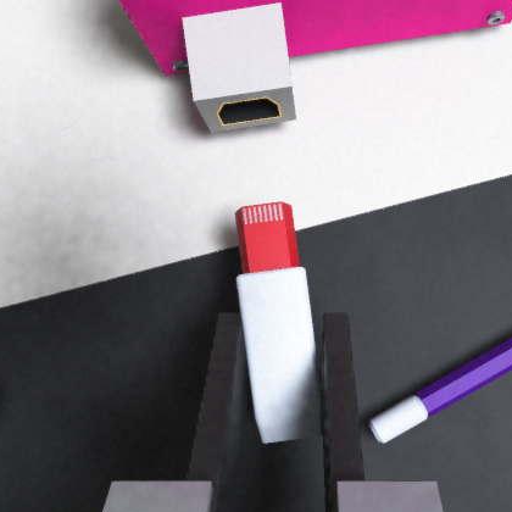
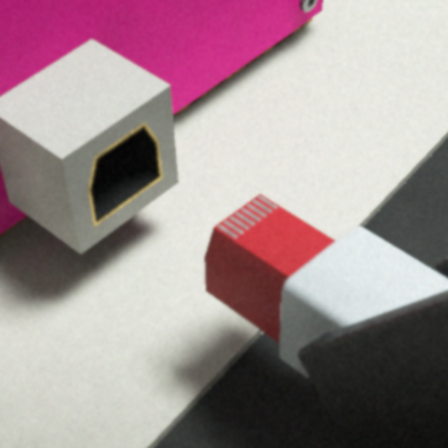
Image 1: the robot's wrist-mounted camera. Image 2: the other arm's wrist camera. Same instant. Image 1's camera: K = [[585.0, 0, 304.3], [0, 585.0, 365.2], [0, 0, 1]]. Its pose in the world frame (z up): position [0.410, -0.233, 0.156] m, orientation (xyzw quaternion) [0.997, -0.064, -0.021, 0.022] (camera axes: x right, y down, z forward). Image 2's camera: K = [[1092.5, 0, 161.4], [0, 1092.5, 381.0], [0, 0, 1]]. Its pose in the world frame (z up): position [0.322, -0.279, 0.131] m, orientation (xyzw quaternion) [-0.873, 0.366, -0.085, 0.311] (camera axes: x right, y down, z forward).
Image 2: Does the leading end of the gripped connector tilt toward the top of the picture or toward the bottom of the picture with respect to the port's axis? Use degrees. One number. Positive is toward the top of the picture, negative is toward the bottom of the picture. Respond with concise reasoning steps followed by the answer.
Leading end at (235, 238)
20 mm back along its center line: (344, 310)
If it were straight, that would be at (344, 310)
The difference has a component of 0.0 px toward the bottom of the picture
At about 7.6 px/mm, that's 0.0 / 7.6 = 0.0 mm
Its tail end leans asin(0.0 / 20) = 0° that way
=> 0
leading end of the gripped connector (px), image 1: (263, 209)
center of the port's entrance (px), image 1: (248, 111)
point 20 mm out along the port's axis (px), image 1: (259, 197)
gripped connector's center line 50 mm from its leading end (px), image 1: (291, 421)
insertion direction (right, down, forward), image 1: [-0.13, -0.99, -0.04]
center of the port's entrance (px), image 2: (124, 171)
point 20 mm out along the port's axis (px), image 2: (218, 233)
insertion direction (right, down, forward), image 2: [-0.69, -0.54, 0.48]
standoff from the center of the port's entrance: 22.9 mm
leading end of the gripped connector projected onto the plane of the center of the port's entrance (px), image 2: (126, 166)
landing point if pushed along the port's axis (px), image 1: (250, 109)
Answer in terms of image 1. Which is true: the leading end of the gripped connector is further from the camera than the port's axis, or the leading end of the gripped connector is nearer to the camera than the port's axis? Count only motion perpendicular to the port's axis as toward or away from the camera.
nearer
